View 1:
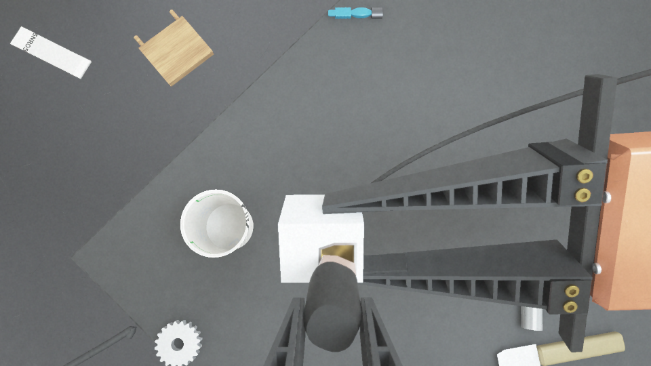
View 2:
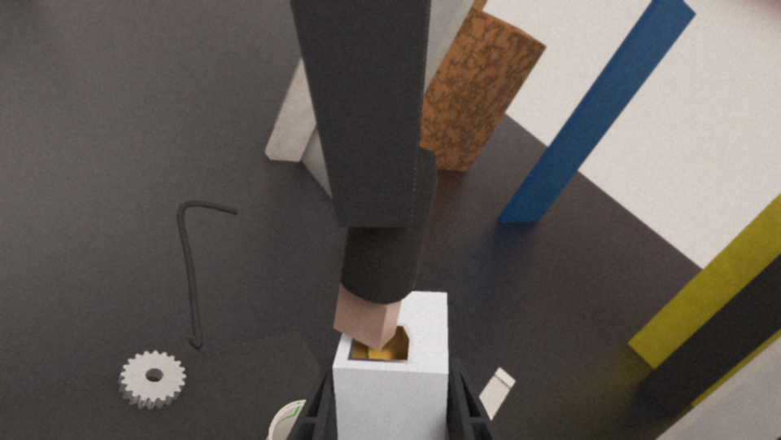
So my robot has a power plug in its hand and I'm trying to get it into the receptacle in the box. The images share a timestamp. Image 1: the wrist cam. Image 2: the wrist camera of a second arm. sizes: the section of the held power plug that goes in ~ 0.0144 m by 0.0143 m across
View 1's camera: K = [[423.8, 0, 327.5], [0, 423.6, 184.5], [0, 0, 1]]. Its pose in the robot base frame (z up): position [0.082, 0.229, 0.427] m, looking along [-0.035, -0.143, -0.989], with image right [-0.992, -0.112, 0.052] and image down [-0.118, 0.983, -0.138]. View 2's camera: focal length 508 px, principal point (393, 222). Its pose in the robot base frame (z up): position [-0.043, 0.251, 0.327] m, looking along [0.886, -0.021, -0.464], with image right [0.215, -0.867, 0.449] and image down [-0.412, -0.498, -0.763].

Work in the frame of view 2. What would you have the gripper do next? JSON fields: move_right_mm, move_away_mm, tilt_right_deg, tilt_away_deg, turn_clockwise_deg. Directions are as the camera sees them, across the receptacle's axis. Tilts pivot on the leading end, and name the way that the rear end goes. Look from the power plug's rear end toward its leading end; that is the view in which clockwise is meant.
{"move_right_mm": 3.6, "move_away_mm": -2.3, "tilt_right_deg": -10, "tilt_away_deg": 0, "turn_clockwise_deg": -24}
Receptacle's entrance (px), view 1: (337, 259)
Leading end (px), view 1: (333, 271)
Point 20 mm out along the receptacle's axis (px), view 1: (338, 284)
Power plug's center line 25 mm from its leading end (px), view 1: (332, 294)
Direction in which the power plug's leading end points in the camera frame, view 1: [0.02, -0.17, 0.99]
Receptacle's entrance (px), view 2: (382, 341)
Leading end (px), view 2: (369, 327)
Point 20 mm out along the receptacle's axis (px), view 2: (381, 278)
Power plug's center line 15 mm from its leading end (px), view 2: (377, 281)
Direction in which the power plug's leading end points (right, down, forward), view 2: [-0.17, 0.89, 0.41]
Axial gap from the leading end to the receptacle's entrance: 3.0 mm
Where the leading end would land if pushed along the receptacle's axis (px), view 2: (369, 336)
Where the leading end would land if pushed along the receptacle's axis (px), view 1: (333, 267)
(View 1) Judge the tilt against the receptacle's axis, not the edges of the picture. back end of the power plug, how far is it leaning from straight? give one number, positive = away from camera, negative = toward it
-10°
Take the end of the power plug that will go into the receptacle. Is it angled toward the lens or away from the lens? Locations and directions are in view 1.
Away from the lens
